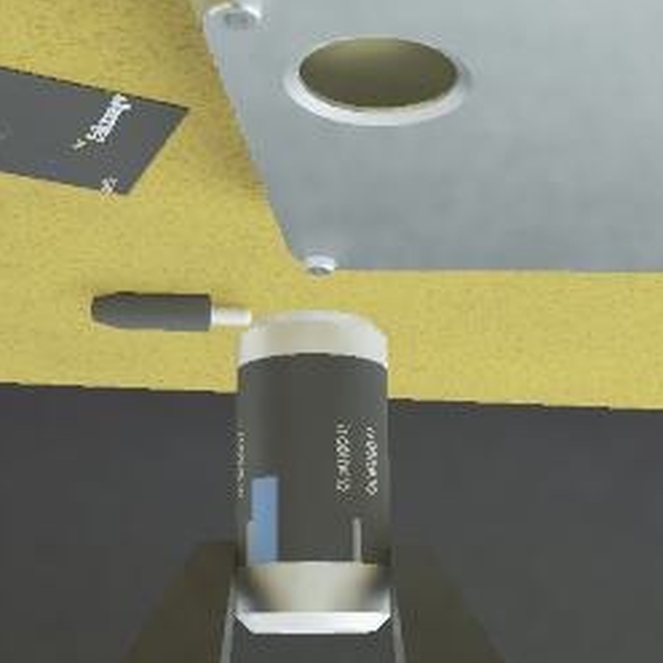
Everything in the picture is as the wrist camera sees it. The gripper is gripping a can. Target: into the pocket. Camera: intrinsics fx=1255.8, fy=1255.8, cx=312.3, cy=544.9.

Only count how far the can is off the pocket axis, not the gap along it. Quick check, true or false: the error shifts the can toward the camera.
False
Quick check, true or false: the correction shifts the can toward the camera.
True
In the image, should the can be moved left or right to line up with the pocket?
Right
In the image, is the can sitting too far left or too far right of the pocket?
Left
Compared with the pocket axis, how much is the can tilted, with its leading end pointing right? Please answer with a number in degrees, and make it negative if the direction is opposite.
-3
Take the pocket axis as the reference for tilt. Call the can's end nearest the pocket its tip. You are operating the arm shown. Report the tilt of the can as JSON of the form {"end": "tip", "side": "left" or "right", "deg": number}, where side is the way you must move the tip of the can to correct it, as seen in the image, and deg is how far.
{"end": "tip", "side": "right", "deg": 3}
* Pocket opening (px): [377, 83]
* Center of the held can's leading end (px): [311, 328]
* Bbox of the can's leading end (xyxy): [251, 310, 372, 344]
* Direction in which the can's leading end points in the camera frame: [0.00, -0.99, 0.11]
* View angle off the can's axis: 74°
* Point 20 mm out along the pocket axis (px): [372, 221]
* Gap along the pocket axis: 34 mm
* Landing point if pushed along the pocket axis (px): [322, 97]
